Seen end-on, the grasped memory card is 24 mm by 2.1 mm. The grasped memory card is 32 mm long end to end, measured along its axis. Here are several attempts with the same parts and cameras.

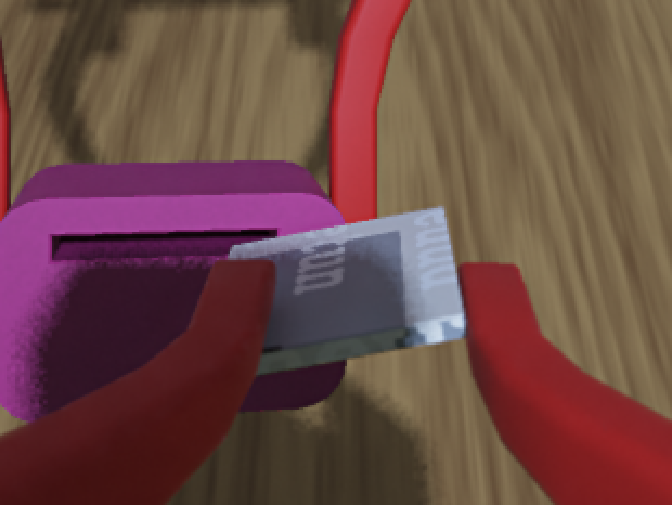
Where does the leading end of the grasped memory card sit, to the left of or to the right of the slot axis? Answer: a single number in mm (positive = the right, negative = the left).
+19.0
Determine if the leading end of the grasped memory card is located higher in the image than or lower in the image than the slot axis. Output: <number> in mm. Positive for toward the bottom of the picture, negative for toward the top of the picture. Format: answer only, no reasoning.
-0.9
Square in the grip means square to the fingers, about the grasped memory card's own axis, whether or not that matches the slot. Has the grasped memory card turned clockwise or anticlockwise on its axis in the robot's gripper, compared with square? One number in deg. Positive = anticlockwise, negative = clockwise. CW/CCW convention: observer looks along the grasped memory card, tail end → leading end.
+12
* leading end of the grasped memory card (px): (339, 234)
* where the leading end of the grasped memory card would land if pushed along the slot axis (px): (336, 230)

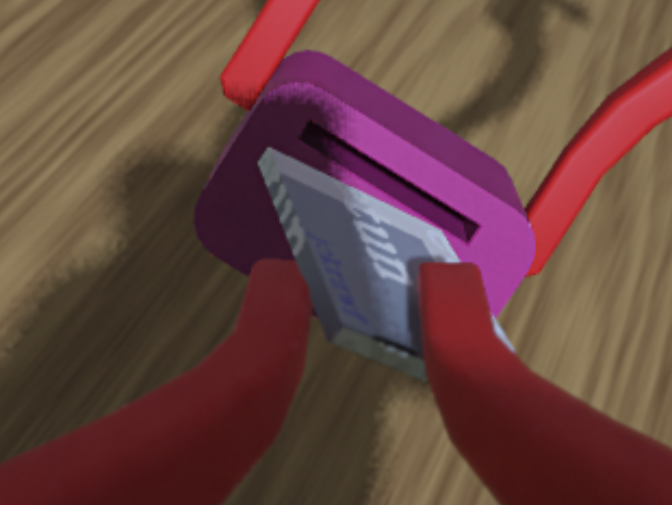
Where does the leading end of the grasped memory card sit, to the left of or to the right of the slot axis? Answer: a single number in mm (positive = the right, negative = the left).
-4.3
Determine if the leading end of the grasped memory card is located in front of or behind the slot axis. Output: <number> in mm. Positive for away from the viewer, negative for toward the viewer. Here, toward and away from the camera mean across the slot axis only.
-2.2
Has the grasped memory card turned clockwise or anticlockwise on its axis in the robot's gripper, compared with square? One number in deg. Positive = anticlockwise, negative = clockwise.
-34
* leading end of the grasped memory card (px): (352, 196)
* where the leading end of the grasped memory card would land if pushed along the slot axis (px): (354, 165)
